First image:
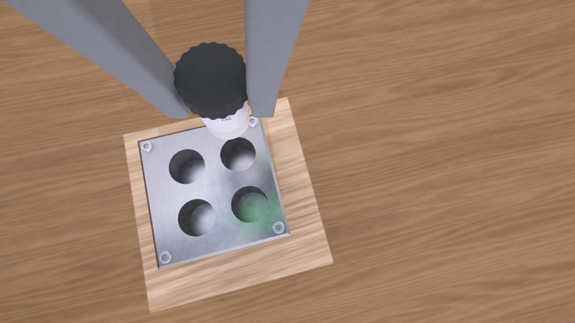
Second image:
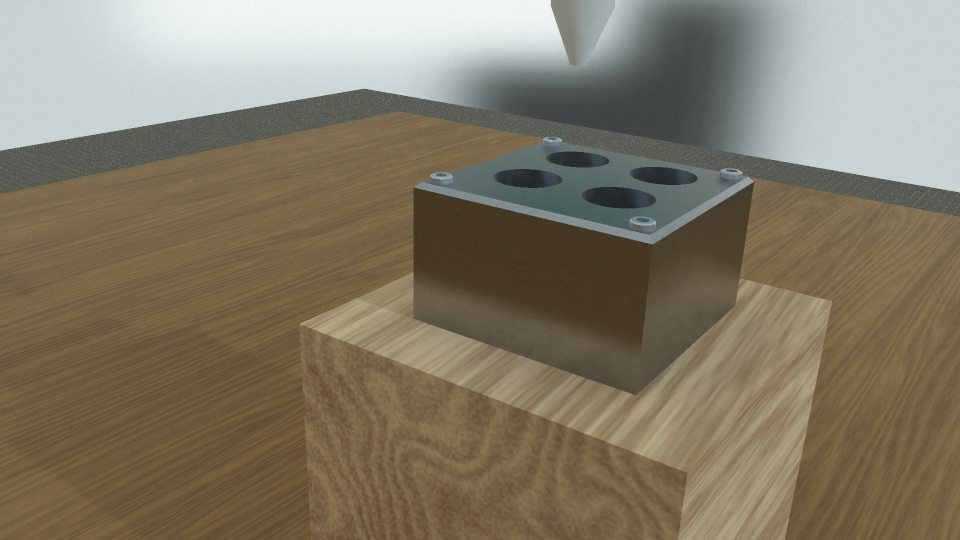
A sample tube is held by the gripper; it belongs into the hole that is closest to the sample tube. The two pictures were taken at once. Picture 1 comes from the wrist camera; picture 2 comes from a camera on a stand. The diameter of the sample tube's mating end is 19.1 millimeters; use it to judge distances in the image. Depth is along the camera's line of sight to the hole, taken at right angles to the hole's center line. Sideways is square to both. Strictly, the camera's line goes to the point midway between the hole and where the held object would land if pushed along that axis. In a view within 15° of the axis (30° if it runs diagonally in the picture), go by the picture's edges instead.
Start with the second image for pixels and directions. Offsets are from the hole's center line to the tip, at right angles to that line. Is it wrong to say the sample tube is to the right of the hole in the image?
Yes
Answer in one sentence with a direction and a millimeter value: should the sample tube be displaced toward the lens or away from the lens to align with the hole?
It should be displaced 3 mm toward the lens.
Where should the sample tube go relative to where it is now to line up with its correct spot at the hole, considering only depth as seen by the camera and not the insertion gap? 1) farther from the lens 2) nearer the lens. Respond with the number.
2
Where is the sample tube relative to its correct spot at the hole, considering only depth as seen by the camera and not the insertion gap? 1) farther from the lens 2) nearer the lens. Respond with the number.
1
